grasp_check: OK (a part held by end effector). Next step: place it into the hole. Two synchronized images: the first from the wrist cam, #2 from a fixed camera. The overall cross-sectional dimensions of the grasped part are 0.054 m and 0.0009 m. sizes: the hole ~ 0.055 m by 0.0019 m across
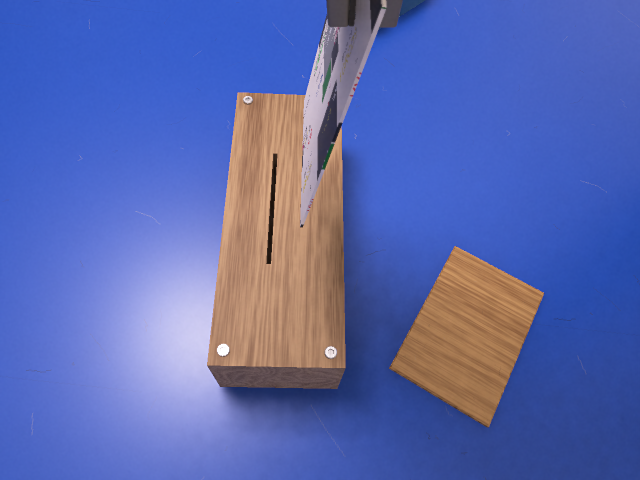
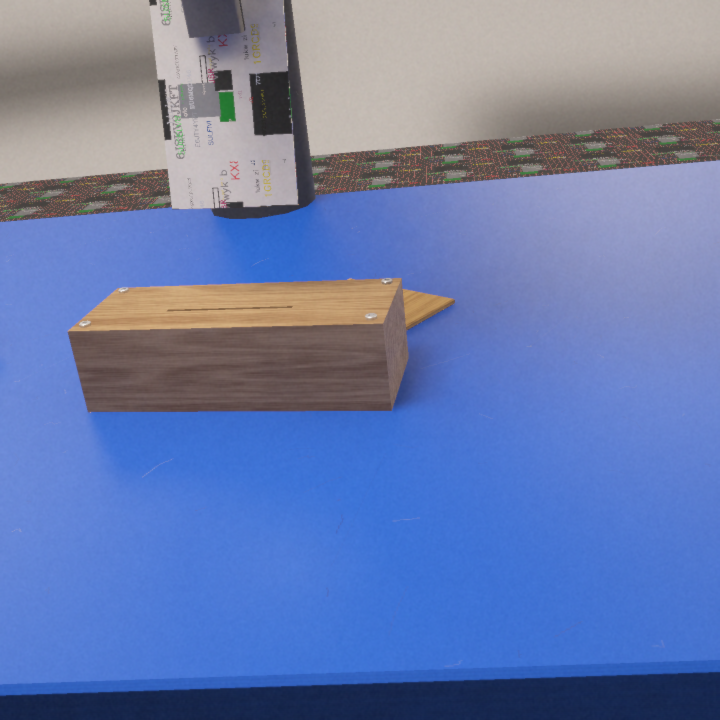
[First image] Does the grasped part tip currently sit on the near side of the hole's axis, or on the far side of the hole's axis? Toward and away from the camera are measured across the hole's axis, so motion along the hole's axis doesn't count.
Near side
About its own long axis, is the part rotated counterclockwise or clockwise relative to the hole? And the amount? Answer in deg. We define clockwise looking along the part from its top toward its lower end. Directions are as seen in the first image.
0.0 degrees
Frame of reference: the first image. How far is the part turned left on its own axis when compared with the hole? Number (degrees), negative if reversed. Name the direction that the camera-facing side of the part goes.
0.0
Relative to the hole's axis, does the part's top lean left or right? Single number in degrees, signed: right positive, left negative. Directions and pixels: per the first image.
8.9
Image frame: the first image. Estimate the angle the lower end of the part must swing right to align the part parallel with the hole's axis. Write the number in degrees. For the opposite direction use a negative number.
8.9
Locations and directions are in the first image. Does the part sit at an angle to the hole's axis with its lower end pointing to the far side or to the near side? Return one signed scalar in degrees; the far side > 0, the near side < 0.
1.5
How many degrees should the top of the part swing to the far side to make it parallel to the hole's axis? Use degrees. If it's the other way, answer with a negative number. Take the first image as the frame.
1.5
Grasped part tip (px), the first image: [303, 160]
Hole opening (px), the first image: [272, 205]
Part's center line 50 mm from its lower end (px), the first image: [336, 51]
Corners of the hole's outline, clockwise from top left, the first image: [273, 154], [277, 154], [271, 263], [266, 262]
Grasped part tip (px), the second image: [234, 207]
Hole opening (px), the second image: [228, 308]
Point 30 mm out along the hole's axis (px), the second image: [216, 239]
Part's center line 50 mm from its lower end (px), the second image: [222, 80]
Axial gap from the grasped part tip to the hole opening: 40 mm
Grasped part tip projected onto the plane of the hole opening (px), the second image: [249, 297]
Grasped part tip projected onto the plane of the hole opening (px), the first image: [301, 216]
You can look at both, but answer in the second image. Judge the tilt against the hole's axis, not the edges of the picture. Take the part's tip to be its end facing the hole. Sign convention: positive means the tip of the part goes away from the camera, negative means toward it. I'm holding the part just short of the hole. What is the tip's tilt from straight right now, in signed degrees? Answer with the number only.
-8.1
